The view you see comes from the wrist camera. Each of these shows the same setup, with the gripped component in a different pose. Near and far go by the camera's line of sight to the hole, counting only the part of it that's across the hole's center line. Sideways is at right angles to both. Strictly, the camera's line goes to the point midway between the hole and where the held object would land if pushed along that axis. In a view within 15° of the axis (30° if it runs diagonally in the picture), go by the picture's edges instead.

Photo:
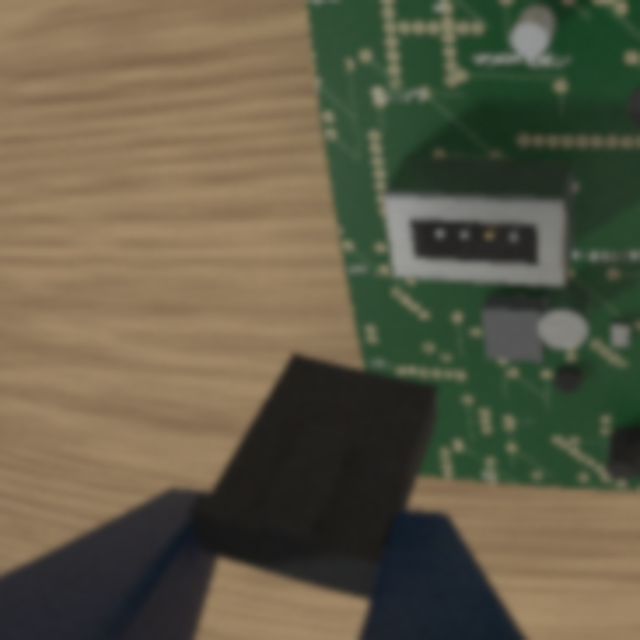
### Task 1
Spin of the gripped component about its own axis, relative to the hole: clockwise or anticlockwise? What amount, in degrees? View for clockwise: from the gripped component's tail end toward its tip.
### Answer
clockwise, 9 degrees

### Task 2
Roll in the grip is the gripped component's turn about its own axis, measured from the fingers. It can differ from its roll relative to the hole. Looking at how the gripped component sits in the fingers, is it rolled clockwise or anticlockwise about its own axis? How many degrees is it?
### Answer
clockwise, 9 degrees

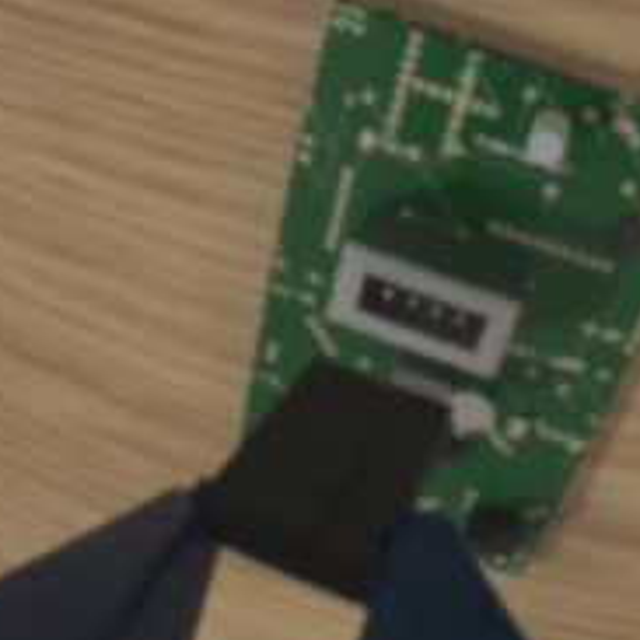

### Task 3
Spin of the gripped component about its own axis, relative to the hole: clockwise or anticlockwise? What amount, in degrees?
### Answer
anticlockwise, 7 degrees

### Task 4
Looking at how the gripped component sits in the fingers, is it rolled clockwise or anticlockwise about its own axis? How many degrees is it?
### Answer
clockwise, 13 degrees

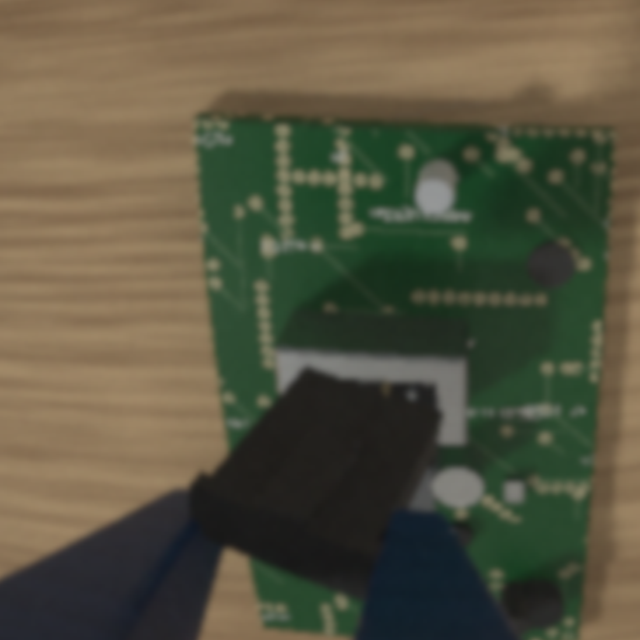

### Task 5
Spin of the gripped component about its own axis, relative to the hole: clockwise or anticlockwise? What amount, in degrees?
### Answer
clockwise, 10 degrees

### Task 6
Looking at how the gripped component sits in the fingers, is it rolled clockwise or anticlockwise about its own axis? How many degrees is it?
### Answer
clockwise, 15 degrees

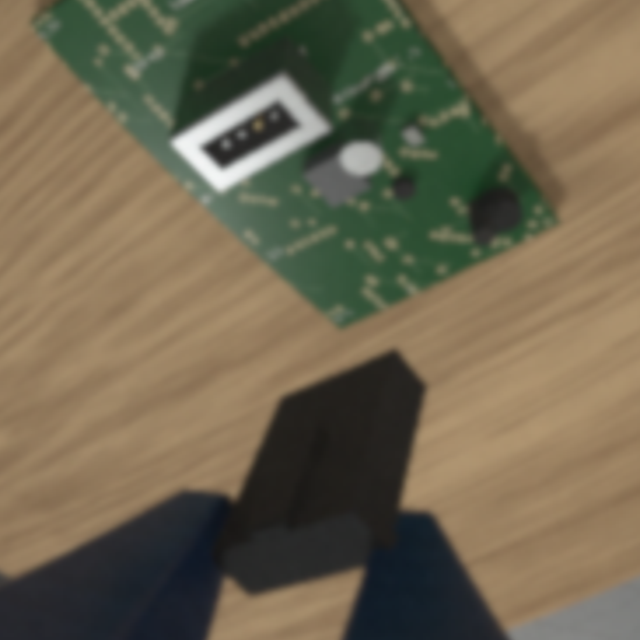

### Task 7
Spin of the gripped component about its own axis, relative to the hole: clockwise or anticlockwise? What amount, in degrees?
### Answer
anticlockwise, 2 degrees

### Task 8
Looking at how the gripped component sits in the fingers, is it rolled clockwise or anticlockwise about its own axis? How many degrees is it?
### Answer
anticlockwise, 29 degrees

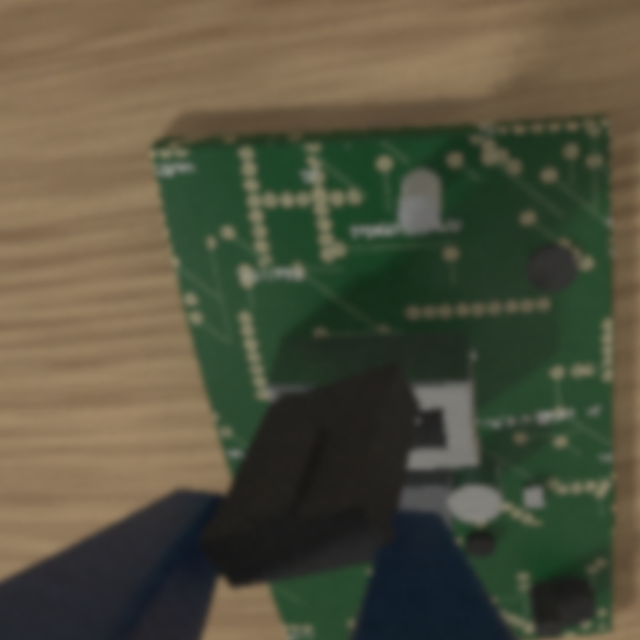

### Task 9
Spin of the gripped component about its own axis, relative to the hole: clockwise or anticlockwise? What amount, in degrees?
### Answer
anticlockwise, 21 degrees

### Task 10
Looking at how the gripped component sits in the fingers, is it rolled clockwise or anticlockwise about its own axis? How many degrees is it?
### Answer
anticlockwise, 21 degrees

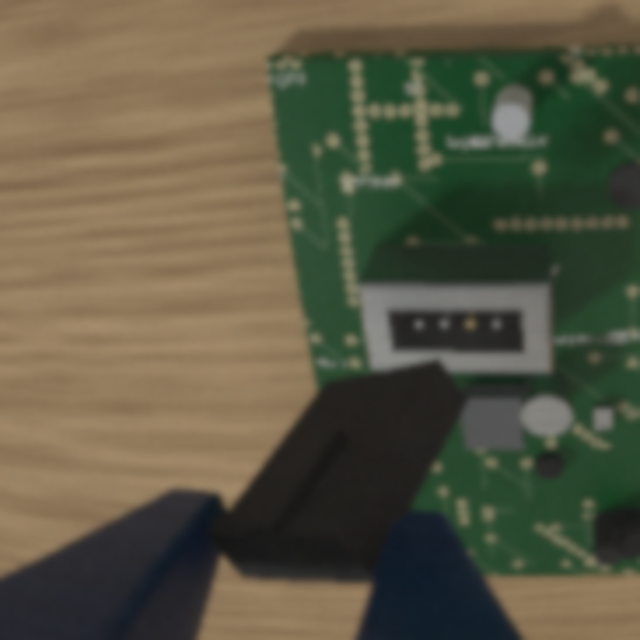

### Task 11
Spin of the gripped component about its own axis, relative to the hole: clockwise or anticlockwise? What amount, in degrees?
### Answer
anticlockwise, 25 degrees

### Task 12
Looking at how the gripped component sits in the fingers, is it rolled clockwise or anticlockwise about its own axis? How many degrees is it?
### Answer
anticlockwise, 26 degrees

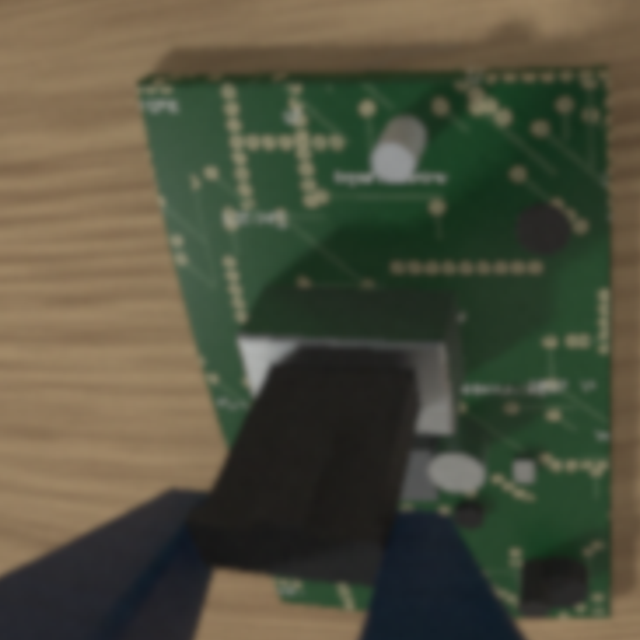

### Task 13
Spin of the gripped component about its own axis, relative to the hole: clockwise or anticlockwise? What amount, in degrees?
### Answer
0 degrees

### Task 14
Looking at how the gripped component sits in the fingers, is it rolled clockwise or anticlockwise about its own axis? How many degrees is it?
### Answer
0 degrees

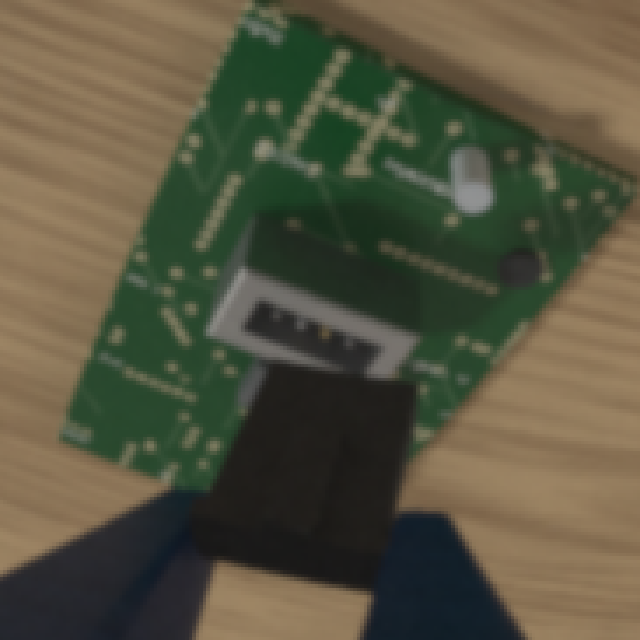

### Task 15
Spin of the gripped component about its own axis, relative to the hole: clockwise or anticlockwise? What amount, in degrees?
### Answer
anticlockwise, 25 degrees

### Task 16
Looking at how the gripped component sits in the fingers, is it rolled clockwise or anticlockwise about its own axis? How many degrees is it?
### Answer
clockwise, 9 degrees
